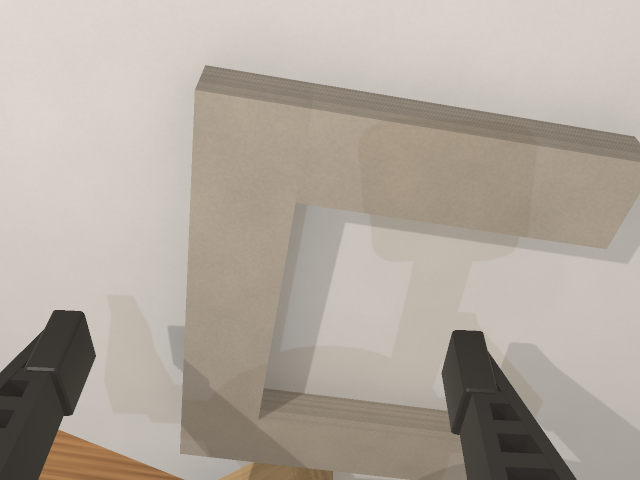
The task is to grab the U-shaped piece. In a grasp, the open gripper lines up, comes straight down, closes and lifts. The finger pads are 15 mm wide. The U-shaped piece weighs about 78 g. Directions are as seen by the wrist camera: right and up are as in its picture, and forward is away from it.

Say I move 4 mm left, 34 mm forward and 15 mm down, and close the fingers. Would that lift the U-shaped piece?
Yes.

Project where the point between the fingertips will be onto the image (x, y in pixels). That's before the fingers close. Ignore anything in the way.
(265, 371)

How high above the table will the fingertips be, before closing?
5 mm
